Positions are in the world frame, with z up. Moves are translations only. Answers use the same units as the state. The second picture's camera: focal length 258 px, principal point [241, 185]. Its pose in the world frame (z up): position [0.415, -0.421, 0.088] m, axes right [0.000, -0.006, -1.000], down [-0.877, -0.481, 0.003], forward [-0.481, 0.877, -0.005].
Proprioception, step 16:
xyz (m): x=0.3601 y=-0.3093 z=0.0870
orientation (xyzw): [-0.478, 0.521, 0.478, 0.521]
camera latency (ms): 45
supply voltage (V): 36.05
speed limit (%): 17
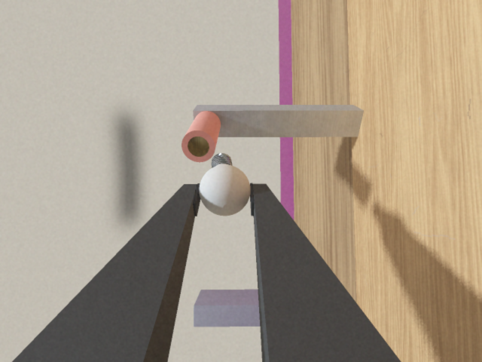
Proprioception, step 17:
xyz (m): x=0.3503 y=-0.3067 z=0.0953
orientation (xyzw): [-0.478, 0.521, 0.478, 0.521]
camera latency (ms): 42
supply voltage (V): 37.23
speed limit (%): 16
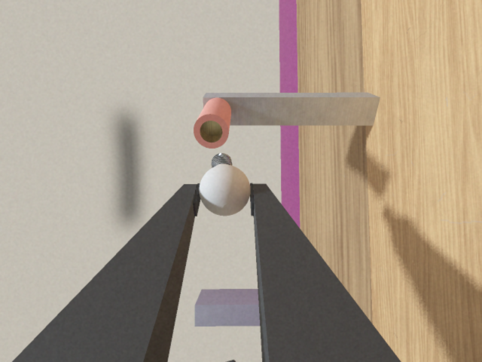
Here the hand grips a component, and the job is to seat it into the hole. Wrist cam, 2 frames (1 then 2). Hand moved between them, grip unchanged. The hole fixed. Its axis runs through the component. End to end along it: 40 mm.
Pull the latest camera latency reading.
42 ms
